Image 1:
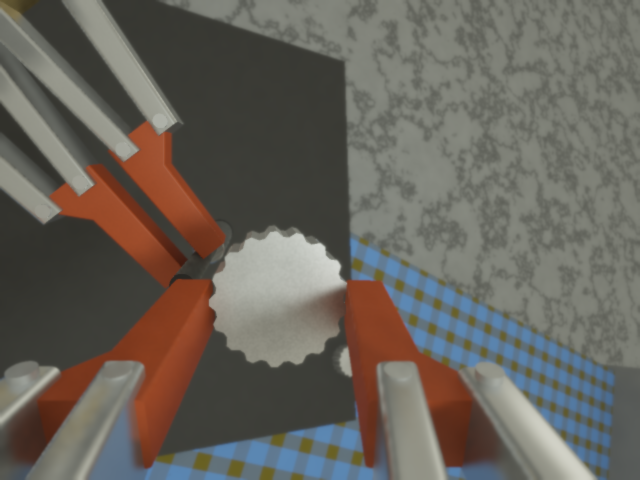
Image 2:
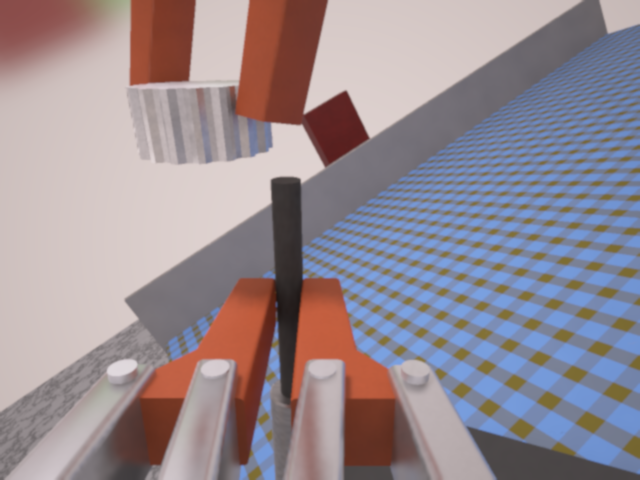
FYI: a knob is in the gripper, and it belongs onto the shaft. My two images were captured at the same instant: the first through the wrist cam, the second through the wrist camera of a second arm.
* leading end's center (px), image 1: (277, 285)
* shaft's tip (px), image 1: (182, 285)
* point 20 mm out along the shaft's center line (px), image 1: (167, 306)
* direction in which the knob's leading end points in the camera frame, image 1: [-0.14, -0.12, 0.98]
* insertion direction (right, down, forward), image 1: [-0.14, -0.15, 0.98]
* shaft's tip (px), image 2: (285, 179)
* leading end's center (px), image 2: (208, 149)
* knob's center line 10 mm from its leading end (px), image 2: (203, 111)
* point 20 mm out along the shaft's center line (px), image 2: (282, 91)
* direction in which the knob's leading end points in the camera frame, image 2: [0.02, 0.92, 0.40]
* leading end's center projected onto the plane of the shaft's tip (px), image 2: (209, 165)
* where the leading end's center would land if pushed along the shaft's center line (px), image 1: (277, 281)

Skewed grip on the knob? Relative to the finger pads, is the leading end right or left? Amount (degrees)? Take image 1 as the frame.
7 deg left

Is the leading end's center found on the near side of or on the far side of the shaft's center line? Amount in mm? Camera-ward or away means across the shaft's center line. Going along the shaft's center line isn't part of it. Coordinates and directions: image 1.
8.3 mm to the near side

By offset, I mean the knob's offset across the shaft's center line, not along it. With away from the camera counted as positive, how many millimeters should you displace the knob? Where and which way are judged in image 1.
8.3 mm

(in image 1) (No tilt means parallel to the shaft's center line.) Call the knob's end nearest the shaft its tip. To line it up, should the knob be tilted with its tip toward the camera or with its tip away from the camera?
Tilt it 2° with its tip toward the camera.

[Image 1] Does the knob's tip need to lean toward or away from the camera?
It needs to lean toward the camera.

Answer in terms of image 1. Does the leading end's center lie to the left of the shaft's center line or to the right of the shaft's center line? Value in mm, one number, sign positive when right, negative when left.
+26.7

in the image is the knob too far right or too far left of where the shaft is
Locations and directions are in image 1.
too far right
